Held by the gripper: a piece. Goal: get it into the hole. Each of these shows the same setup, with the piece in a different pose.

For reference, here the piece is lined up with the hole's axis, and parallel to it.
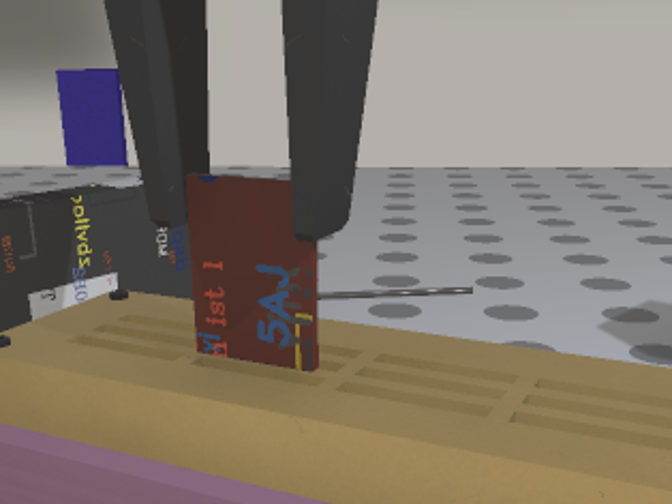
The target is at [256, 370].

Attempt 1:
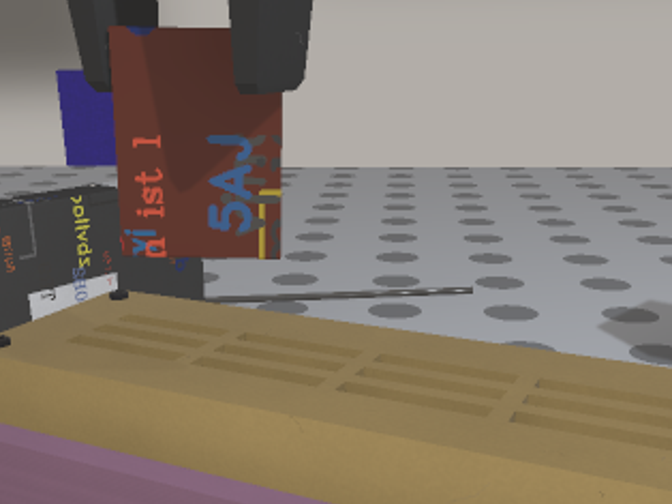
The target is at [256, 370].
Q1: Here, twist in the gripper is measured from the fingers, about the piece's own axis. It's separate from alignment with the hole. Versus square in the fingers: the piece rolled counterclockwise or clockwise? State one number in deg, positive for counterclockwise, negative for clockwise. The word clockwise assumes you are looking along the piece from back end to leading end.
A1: 27

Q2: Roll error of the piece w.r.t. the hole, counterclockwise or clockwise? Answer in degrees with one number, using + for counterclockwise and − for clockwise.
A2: 27

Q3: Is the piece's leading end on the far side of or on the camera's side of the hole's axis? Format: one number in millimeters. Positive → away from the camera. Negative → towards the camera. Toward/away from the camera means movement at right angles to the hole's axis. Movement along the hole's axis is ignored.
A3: -14.7

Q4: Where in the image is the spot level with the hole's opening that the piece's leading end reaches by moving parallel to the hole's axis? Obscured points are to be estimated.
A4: [211, 404]

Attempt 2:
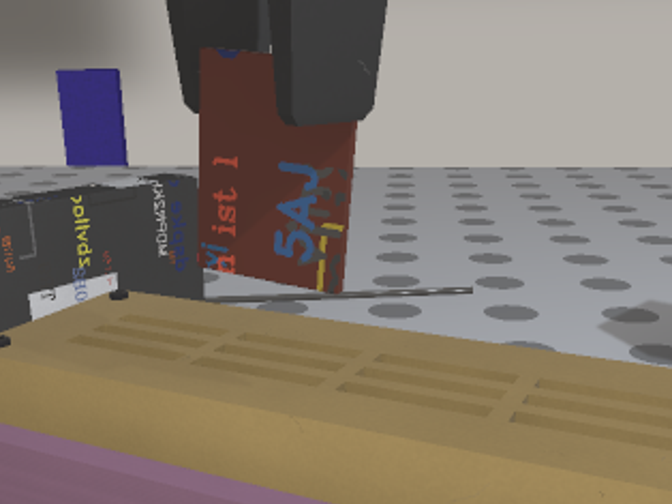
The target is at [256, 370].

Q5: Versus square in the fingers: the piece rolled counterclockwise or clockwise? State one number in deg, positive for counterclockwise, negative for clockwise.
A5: 29

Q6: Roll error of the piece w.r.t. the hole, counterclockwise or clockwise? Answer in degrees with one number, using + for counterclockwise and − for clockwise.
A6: 2

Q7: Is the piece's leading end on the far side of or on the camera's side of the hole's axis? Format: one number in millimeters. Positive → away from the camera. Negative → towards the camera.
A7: -16.5

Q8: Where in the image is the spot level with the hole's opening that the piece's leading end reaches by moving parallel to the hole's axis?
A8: [272, 406]

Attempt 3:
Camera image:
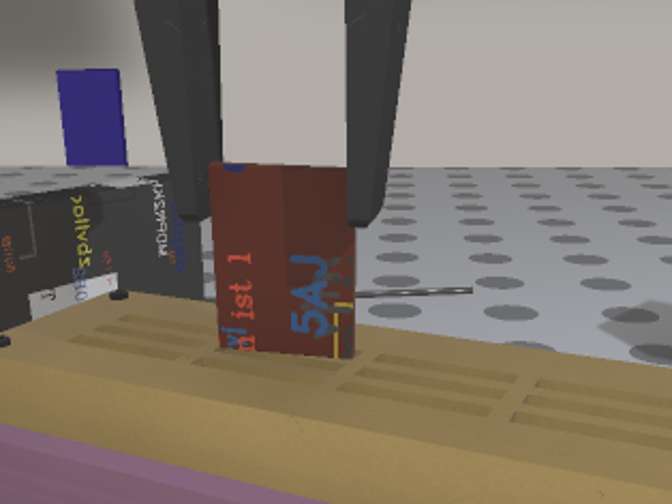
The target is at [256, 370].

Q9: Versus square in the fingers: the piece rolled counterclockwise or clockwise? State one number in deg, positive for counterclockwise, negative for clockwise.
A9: 0

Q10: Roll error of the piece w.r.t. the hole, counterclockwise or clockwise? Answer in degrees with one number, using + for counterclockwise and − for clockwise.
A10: 13

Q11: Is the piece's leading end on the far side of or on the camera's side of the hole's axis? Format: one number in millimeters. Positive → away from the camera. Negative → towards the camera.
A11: -3.1

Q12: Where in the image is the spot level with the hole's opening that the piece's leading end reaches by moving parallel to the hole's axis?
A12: [286, 376]

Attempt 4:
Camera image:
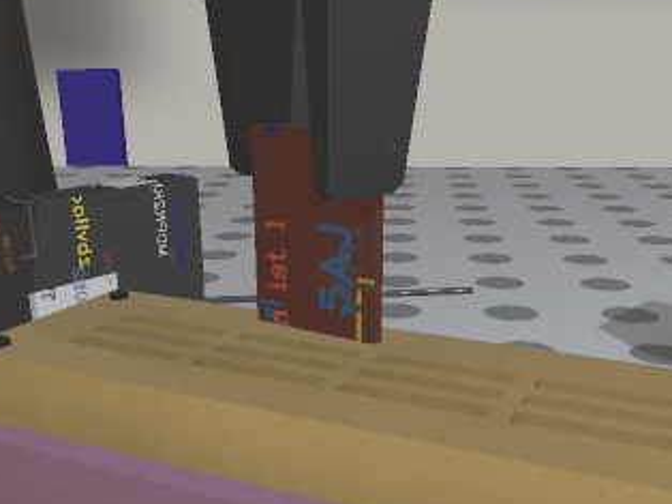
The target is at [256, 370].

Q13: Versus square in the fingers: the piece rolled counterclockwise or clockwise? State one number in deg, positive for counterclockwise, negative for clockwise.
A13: 21

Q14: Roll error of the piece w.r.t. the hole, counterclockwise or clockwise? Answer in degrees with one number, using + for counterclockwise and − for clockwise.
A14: -10

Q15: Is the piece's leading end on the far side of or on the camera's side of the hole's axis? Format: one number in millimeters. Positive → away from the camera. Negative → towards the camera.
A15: -10.0

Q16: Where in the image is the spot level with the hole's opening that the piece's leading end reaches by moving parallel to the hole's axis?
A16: [317, 390]

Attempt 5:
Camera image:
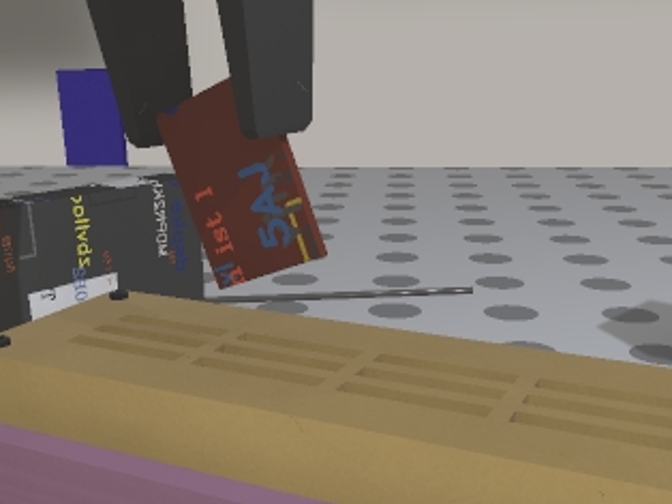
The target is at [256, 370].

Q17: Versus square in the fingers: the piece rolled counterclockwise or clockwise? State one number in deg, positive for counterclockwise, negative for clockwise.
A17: 8

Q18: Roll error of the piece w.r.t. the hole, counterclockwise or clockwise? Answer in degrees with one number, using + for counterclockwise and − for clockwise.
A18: -7

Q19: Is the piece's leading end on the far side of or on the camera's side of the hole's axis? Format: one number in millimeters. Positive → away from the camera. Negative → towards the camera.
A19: 2.0

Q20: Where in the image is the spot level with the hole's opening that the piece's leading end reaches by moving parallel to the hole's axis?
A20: [274, 366]

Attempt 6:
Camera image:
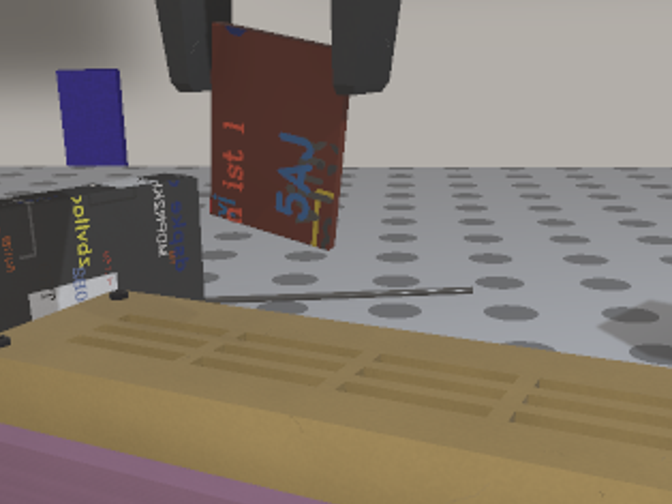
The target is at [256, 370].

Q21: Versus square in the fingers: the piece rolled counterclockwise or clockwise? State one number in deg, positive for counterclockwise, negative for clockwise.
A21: -2

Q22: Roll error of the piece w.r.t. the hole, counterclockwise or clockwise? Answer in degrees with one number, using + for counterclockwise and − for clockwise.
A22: -1

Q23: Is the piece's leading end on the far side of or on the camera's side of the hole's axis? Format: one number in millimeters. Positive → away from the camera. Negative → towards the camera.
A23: 4.2

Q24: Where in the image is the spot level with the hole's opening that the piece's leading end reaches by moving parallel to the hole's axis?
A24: [274, 362]

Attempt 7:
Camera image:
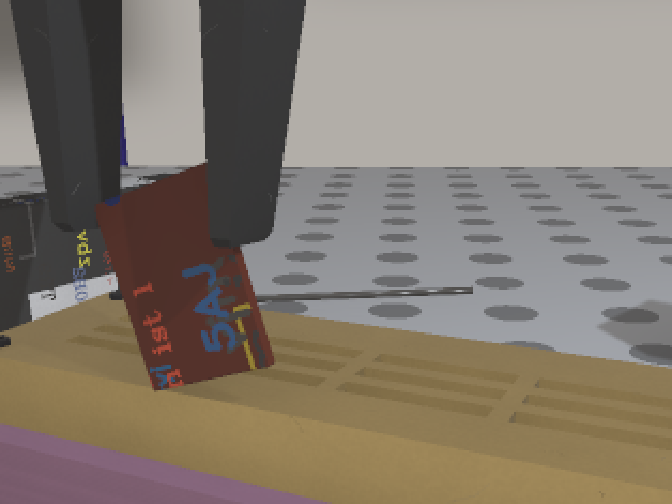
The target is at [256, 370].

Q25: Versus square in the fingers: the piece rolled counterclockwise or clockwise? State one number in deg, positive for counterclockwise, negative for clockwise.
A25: -2

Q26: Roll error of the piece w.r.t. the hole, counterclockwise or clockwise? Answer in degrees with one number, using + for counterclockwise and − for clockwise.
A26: 0

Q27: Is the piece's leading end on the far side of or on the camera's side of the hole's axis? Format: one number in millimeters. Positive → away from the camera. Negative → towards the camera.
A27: -13.5

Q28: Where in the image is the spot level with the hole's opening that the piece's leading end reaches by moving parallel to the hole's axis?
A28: [213, 401]
